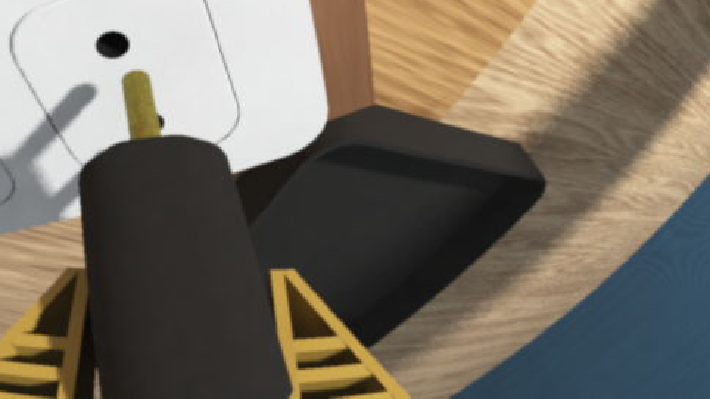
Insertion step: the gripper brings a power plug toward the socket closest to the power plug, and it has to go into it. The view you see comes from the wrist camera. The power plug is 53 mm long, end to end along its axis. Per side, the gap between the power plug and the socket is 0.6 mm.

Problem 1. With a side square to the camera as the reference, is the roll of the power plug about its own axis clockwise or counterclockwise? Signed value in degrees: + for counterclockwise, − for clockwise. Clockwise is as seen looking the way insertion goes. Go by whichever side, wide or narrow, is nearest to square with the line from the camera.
-4
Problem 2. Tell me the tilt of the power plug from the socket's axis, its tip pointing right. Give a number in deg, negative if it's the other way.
-2
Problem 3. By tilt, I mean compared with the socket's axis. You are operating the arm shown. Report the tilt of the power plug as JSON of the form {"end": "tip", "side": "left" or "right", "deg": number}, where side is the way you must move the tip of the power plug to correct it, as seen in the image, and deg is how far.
{"end": "tip", "side": "right", "deg": 2}
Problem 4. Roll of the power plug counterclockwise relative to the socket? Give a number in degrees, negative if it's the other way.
-16
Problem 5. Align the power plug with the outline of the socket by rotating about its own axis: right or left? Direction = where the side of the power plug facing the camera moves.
left
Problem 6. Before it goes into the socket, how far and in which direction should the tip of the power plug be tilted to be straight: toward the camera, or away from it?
8° away from the camera
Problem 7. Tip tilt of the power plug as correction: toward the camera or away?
As correction, the tip should be tilted 8° away from the camera.
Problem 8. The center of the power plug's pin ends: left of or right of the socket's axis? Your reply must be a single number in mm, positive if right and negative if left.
+0.3
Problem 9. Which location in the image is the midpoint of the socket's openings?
[131, 87]
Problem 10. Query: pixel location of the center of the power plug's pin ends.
[137, 116]
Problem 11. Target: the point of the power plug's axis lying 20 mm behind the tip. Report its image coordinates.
[155, 222]
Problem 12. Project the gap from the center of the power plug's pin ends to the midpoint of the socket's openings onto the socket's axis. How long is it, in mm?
6.3 mm
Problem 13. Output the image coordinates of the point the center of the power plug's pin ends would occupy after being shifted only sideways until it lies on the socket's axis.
[134, 111]
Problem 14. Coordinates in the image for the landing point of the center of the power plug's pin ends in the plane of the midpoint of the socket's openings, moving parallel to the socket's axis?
[134, 91]
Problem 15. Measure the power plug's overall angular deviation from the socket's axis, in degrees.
8
